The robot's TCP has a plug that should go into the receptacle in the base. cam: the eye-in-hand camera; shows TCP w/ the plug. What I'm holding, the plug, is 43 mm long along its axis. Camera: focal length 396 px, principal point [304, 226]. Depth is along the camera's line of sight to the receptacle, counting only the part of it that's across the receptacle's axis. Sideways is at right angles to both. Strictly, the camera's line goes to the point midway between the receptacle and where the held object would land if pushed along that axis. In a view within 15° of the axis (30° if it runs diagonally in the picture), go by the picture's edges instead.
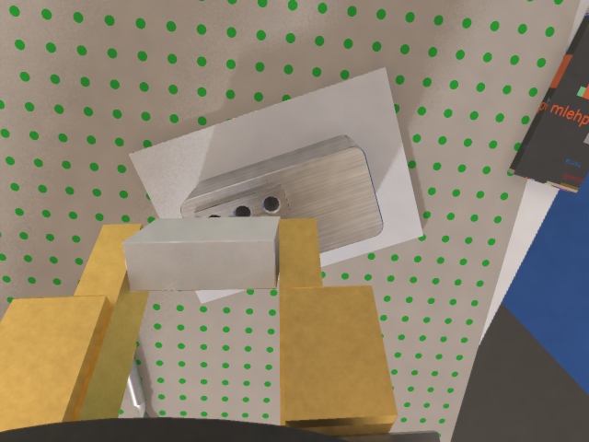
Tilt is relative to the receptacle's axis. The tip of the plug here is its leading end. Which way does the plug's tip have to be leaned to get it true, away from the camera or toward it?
Toward
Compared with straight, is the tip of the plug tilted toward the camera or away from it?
The tip is tilted 4.6° away from the camera.
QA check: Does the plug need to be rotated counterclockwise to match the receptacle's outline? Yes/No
Yes
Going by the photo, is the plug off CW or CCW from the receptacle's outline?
It's off 16.8° CW.
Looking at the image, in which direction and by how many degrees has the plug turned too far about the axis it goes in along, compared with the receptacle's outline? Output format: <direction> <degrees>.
clockwise 16.8
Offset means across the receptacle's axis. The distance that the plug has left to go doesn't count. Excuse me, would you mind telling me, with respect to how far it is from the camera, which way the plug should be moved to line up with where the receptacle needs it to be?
Farther from the camera
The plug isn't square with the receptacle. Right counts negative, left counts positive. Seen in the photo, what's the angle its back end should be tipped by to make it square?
-4.4°
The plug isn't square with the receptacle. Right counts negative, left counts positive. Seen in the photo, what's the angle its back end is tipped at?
4.4°
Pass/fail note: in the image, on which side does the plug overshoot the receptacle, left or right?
Left
